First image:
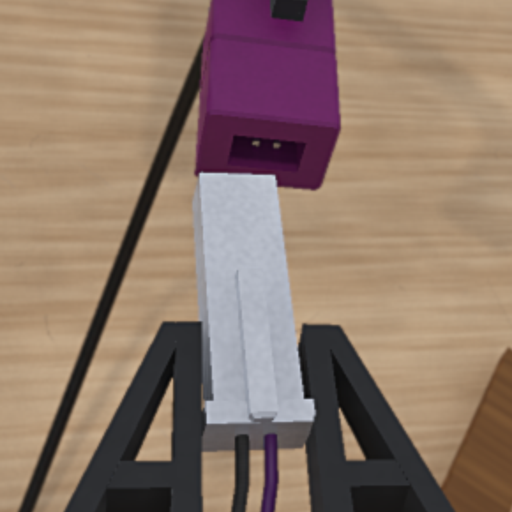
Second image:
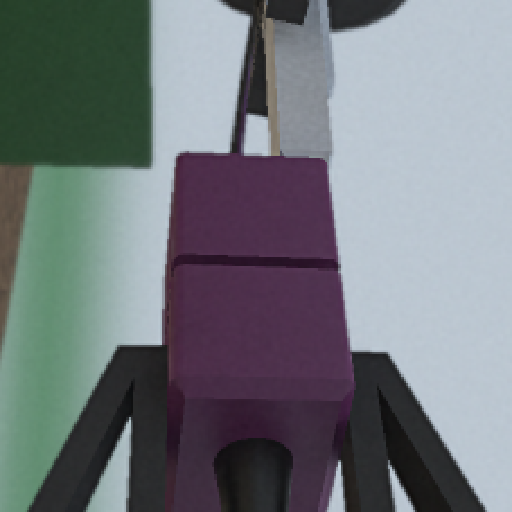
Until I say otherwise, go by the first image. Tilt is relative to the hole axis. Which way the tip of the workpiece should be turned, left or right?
It should be turned to the right.
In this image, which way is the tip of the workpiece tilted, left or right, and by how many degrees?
Left, 6 degrees
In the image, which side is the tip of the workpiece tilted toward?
Left
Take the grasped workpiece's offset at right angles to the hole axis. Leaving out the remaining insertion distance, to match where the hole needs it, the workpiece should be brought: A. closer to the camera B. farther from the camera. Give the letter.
B
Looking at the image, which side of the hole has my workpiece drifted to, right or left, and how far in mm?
Left, 3.6 mm
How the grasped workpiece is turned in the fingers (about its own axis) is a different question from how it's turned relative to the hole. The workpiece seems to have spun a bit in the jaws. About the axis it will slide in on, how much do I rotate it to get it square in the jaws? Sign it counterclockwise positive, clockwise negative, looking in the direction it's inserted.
4°
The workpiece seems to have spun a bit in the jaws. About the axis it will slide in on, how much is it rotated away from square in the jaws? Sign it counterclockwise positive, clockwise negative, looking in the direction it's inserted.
-4°
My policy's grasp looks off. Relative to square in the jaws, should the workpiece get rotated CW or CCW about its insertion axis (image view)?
CCW
